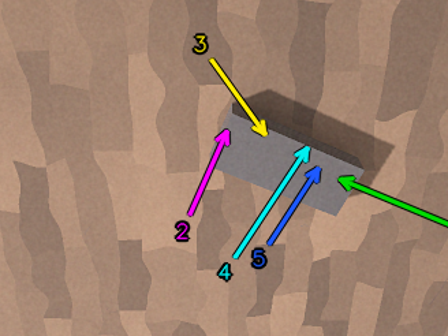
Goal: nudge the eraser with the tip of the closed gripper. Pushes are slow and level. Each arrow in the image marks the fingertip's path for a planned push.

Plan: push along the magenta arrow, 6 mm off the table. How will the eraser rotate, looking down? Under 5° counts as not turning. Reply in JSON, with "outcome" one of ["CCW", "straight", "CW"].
{"outcome": "CW"}
